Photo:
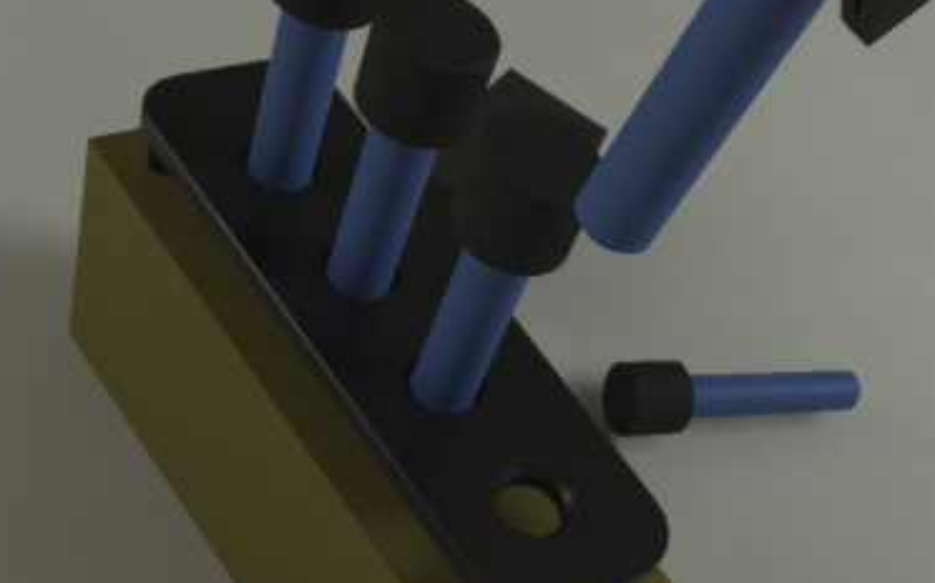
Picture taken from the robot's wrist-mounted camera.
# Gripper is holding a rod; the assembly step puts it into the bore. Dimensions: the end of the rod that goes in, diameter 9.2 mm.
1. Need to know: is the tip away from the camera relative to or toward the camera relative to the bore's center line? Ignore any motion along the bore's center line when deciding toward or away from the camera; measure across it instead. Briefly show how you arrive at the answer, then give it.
Tip at (608, 228), bore at (534, 501)
Gap along the axis ≈ 57.2 mm
Pushed straight in, it lands at (466, 507)
Its miss has a component of 36.5 px toward the camera
Scale that way ≈ 5.88 px/mm
Offset = 36.5 / 5.88 = 6.2 mm
=> toward
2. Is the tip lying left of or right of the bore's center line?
left
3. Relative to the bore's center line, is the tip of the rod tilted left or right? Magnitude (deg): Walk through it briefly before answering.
Tip at (608, 228)
30 mm back along its center line: (756, 12)
If it were straight, that would be at (720, 9)
The difference has a component of 32.7 px right
At about 10.95 px/mm, that's 32.7 / 10.95 = 3.0 mm
Its top leans asin(3.0 / 30) = 6° that way, so its tip points left
=> left, 6°
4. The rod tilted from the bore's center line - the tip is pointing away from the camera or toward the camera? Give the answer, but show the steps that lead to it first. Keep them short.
If it were straight, the rod would be seen about 48° from end-on
It's seen about 55° from end-on
Its top leans 55 - 48 = 7° away from the camera, so its tip points toward the camera
=> toward
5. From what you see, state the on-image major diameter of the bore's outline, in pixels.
71 px
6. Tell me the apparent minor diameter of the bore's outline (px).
57 px
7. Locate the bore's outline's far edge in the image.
(547, 476)
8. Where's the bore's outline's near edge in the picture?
(520, 527)
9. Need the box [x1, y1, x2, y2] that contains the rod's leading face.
[579, 204, 637, 252]
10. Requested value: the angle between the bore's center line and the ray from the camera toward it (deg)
37°
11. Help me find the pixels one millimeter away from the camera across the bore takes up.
5.7
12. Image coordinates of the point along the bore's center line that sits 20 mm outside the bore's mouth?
(580, 420)
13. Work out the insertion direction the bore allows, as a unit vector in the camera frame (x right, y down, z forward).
[-0.42, 0.57, 0.71]
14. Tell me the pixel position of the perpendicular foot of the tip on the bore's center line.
(689, 230)
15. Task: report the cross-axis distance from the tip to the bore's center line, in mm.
9.9 mm
